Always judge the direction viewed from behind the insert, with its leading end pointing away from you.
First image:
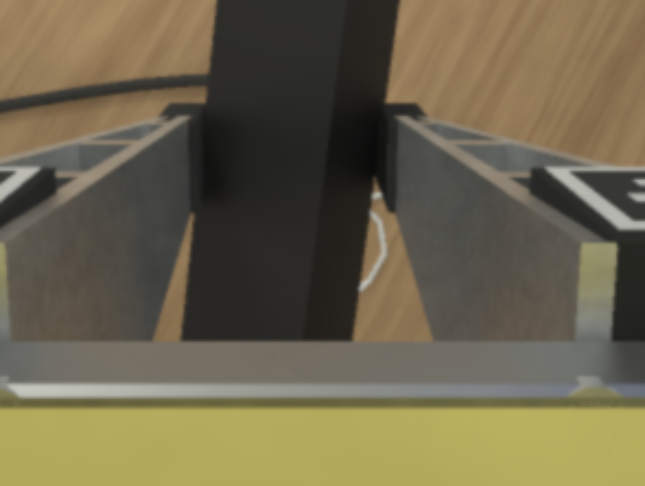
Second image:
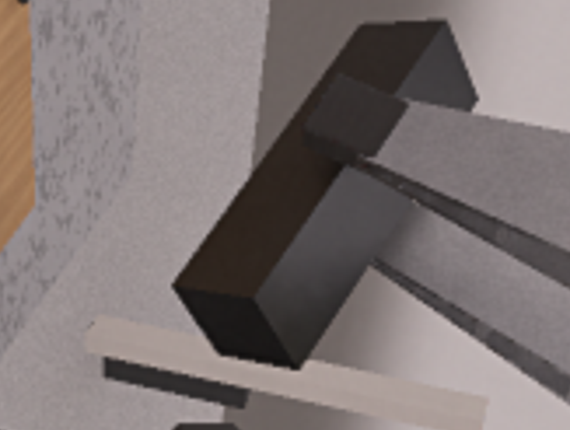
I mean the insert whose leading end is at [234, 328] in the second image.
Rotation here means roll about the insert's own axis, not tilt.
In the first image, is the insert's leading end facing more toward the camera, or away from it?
Away

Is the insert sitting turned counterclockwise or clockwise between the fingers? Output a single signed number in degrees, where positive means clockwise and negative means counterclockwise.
27.9
